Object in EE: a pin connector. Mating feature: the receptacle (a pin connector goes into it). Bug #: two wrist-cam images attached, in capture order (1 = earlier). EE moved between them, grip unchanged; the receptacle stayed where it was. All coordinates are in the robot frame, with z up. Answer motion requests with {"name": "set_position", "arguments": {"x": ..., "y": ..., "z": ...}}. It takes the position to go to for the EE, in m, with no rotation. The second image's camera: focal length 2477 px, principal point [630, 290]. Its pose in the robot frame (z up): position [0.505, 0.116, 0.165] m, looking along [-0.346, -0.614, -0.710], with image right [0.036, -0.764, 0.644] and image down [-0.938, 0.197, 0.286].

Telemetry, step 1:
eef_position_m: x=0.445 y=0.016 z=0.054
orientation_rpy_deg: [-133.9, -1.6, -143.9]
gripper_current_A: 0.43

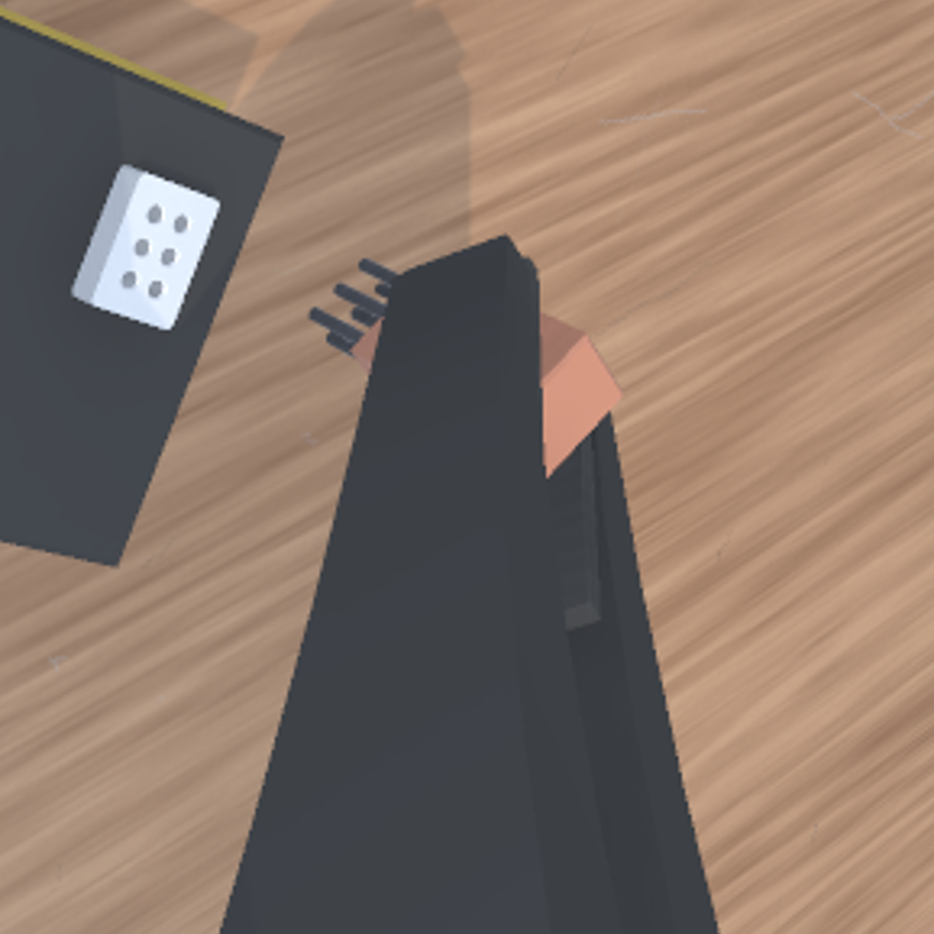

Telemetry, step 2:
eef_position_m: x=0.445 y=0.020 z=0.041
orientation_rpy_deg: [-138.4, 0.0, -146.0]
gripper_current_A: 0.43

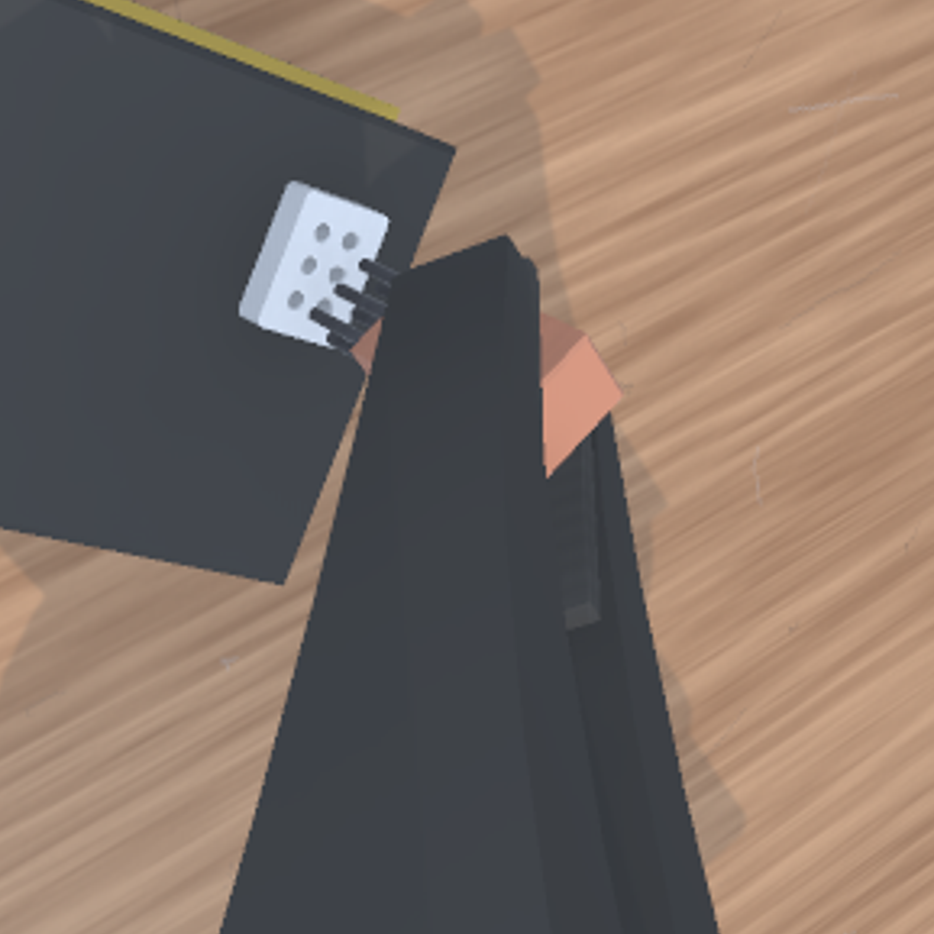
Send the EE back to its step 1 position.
{"name": "set_position", "arguments": {"x": 0.445, "y": 0.016, "z": 0.054}}

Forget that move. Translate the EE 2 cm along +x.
{"name": "set_position", "arguments": {"x": 0.465, "y": 0.020, "z": 0.041}}

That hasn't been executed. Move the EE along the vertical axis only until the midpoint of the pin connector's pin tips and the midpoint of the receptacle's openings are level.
{"name": "set_position", "arguments": {"x": 0.445, "y": 0.020, "z": 0.040}}
